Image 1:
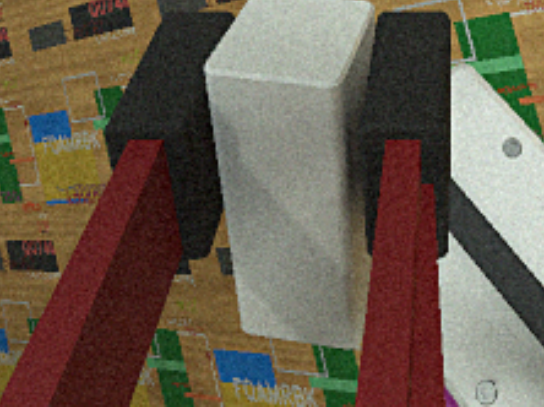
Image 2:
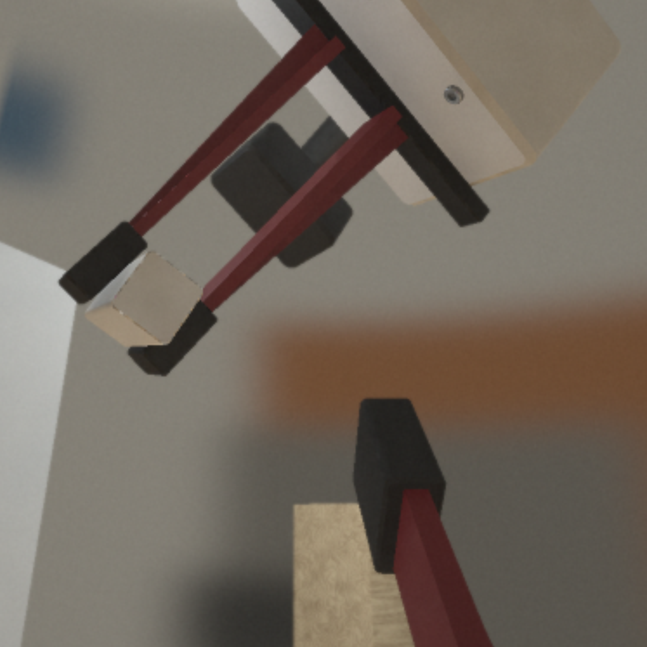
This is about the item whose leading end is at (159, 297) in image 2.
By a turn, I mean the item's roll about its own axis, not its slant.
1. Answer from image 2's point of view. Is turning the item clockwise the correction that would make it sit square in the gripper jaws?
yes

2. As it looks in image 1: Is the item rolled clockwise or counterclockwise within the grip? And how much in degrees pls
9° clockwise
